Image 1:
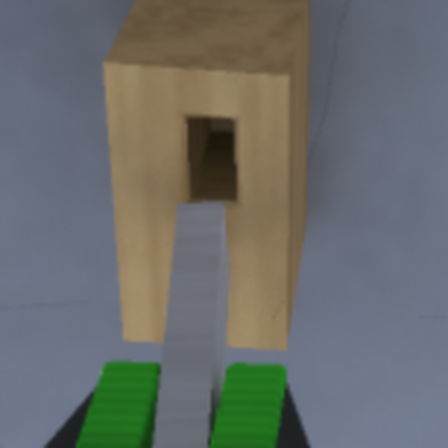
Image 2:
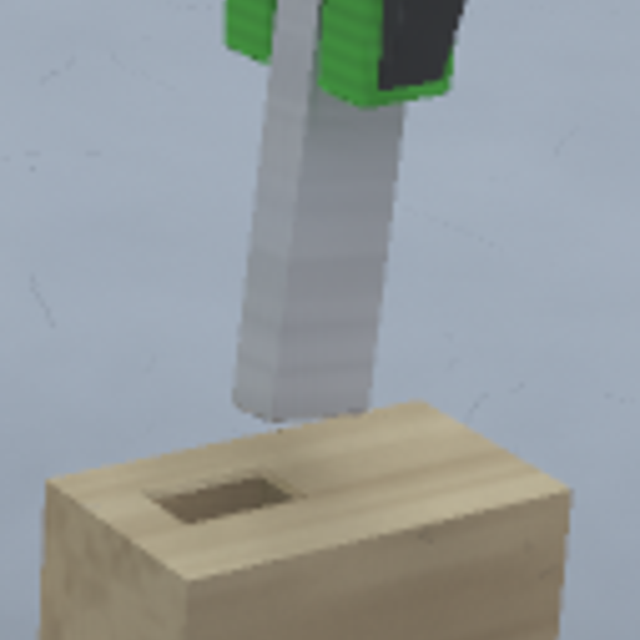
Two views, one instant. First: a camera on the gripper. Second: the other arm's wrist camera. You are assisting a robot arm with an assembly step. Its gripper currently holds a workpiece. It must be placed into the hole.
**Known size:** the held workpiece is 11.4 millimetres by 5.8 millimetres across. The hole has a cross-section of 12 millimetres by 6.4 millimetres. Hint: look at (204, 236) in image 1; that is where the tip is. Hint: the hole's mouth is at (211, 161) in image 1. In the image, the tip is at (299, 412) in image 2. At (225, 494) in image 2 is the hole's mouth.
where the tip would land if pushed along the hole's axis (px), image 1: (211, 211)

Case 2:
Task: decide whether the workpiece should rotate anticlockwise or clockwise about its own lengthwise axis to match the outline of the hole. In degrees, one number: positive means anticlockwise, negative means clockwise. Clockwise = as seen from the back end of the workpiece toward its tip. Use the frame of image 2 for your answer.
-3

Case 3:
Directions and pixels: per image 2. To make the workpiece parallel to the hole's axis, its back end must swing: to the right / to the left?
left

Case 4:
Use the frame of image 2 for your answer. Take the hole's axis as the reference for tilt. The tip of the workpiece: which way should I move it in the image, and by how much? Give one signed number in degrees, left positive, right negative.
-3°
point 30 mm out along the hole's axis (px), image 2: (244, 180)
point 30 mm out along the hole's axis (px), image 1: (177, 277)
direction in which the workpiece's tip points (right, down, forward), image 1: [-0.08, -0.68, 0.73]
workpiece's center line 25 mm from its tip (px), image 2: (331, 142)

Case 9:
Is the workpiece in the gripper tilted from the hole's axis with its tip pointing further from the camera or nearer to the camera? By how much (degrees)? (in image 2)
nearer, 8°

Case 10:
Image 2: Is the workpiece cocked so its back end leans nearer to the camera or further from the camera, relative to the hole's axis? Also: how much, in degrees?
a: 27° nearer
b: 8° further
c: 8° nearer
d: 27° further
b
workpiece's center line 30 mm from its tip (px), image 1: (193, 389)

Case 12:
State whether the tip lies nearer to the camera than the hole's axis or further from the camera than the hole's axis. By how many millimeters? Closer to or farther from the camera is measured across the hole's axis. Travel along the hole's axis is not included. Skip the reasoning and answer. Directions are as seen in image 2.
further, 4.2 mm

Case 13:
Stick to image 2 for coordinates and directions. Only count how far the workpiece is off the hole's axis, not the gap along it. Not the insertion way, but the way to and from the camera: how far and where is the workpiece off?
4.2 mm too far from the camera
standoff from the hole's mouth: 6.7 mm
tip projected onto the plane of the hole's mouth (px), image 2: (295, 480)
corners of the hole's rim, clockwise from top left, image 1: (185, 117), (235, 120), (236, 203), (188, 200)
